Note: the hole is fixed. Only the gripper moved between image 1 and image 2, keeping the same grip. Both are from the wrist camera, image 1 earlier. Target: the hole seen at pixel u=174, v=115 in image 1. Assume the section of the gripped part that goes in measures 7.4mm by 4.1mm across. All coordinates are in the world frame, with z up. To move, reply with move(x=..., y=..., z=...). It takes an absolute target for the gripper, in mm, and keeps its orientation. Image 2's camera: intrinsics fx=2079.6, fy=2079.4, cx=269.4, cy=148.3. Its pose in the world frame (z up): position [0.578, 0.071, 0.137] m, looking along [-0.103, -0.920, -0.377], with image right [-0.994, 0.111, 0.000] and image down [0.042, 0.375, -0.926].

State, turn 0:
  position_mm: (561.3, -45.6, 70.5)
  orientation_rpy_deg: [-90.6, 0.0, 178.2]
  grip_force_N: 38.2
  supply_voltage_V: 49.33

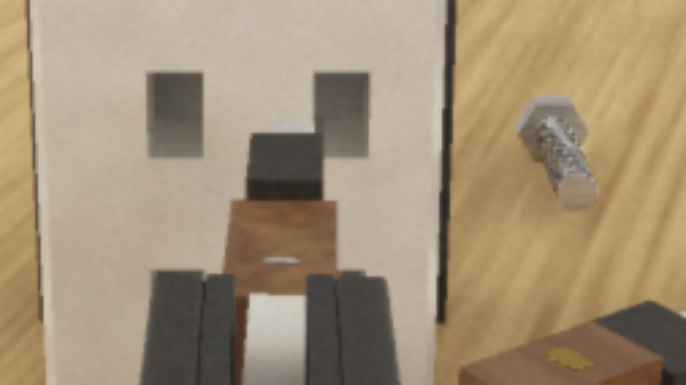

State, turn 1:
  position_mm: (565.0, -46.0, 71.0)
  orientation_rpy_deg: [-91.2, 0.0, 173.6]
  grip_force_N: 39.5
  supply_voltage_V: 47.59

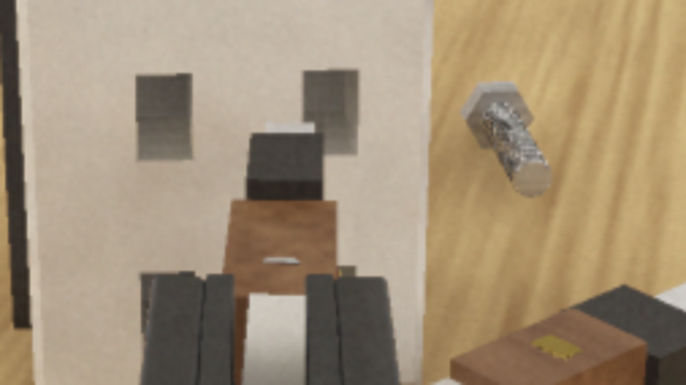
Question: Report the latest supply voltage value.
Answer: 47.59 V
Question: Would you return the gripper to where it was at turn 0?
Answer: move(x=561.3, y=-45.6, z=70.5)
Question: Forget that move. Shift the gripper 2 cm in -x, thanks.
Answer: move(x=545.0, y=-46.0, z=71.0)
